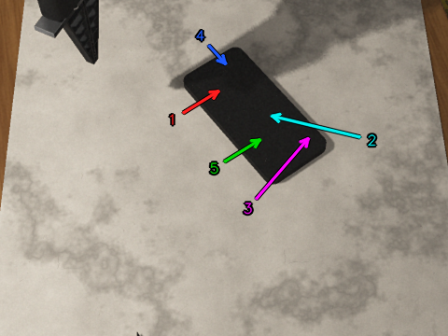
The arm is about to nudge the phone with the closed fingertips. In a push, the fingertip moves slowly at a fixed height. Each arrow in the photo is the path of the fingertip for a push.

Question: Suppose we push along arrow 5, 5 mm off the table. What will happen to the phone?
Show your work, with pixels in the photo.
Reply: The push goes from (225, 161) to (259, 140).
In the photo, it goes mostly right.
The center of mass is at (253, 113).
The push's line passes below the center of mass.
Pushing right, below the center of mass, turns it counterclockwise.
Answer: It slides, and turns counterclockwise by about 15° (seen from above).
